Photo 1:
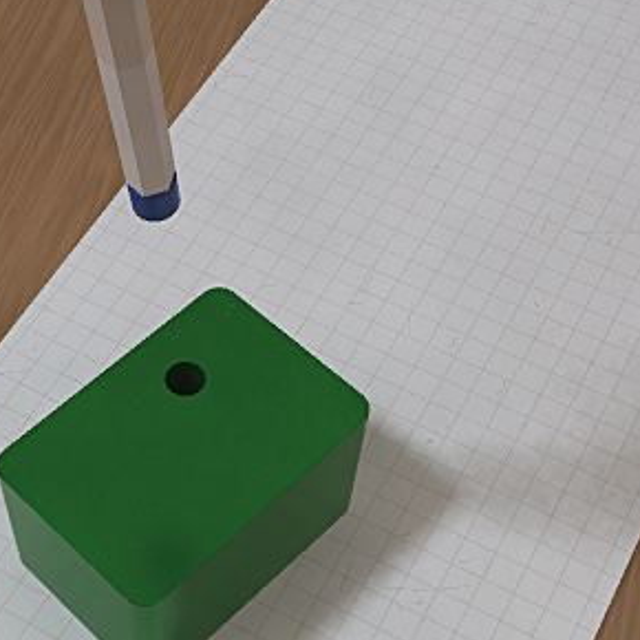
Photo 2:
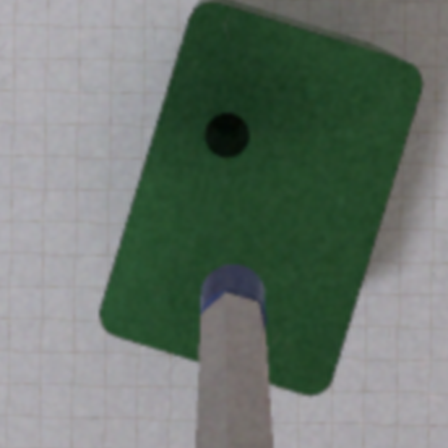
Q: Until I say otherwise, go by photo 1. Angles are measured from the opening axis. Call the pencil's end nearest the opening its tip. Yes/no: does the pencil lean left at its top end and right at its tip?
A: yes

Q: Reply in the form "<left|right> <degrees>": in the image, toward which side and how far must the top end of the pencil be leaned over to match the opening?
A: right 5

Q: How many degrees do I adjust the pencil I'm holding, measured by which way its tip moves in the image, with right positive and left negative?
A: -5°

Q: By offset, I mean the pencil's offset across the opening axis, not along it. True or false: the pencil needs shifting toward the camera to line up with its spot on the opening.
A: False

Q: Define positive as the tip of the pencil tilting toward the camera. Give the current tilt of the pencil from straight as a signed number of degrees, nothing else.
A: -8

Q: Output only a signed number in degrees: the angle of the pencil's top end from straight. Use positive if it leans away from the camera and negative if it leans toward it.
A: -8

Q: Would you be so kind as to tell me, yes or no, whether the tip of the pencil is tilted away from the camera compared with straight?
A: Yes

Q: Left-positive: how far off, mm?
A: 6 mm

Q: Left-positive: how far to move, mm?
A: -6 mm

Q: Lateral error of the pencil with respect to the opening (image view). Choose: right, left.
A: Left
